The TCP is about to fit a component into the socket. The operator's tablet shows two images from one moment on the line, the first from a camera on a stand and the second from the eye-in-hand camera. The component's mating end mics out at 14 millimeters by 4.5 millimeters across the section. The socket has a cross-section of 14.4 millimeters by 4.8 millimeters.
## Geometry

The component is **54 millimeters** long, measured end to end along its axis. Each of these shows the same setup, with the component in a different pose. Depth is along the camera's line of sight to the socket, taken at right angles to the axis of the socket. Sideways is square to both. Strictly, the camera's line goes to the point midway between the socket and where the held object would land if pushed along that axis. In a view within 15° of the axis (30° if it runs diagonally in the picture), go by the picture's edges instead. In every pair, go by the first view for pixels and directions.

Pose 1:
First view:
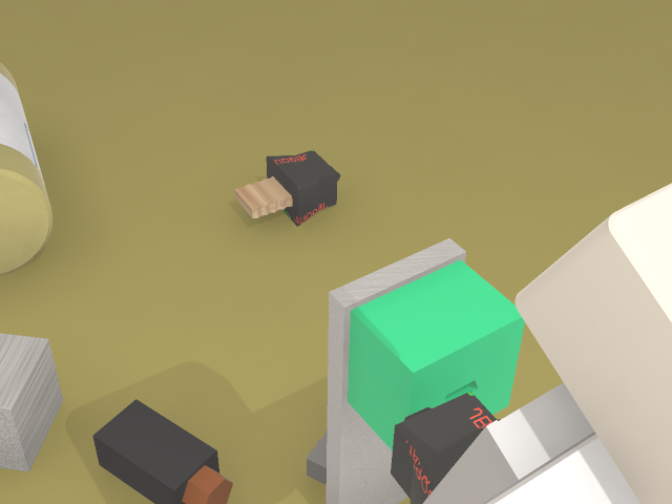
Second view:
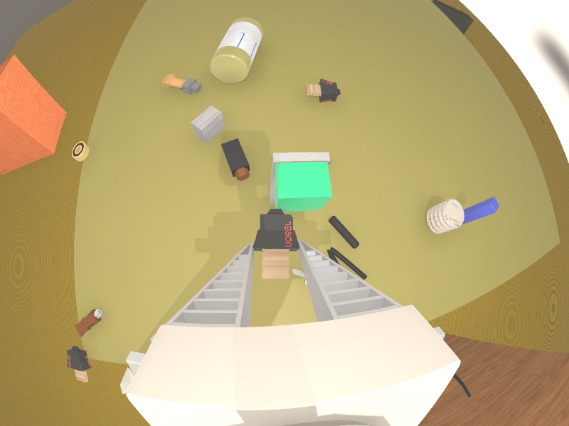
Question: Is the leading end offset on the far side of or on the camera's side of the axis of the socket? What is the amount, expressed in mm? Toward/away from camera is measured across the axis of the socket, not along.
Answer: 18 mm to the camera's side

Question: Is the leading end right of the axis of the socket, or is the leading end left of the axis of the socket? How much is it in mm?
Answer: 13 mm left

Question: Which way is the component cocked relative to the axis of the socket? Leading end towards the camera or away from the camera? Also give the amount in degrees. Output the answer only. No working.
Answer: 2° away

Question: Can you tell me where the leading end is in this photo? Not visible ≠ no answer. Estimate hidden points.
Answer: [416, 415]

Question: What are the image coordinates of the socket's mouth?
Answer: [460, 393]

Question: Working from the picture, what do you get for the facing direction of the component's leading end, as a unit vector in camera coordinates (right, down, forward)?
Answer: [-0.50, -0.56, 0.66]

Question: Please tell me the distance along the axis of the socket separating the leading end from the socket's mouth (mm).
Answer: 5

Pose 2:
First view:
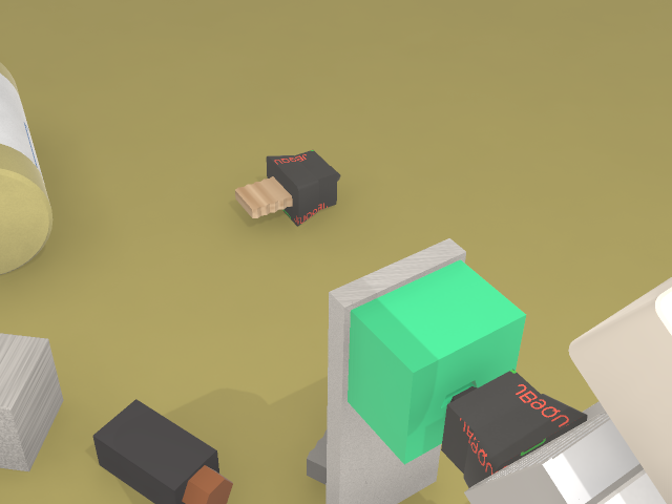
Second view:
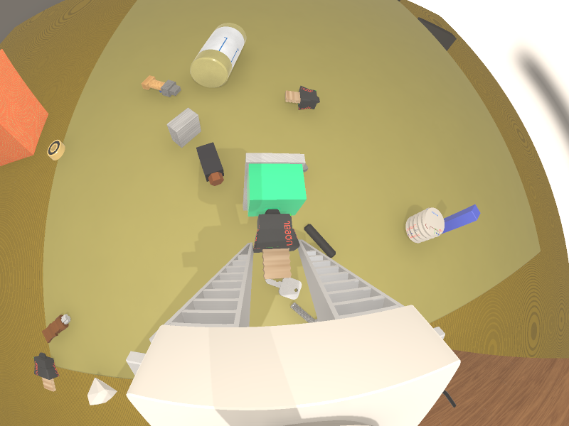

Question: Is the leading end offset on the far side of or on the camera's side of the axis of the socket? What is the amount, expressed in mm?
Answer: 0 mm

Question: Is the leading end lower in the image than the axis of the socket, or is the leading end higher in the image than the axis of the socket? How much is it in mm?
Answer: 0 mm

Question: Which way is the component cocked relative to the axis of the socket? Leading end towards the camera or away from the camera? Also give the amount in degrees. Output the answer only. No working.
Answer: 0°

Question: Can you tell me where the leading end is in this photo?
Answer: [461, 395]

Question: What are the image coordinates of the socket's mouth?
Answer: [460, 393]

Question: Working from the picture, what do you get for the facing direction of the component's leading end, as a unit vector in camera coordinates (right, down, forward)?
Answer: [-0.56, -0.54, 0.63]

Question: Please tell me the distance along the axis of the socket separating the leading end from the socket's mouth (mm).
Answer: 1
